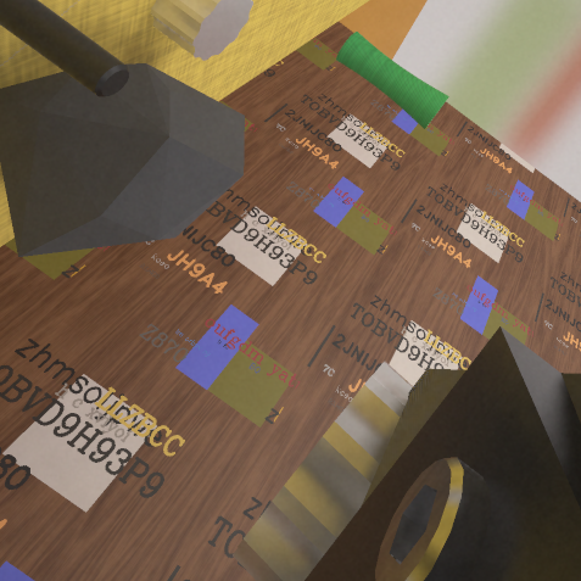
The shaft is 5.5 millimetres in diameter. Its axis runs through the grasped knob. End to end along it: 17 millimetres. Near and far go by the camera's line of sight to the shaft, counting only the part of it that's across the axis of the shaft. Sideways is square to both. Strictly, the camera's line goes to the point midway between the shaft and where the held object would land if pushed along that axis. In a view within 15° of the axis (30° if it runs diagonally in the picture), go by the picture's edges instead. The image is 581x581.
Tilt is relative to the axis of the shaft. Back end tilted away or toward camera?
toward
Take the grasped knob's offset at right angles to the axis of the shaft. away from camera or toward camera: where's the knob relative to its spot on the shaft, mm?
away from camera, 12.5 mm
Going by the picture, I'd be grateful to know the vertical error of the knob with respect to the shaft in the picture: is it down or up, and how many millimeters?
Down, 22.9 mm
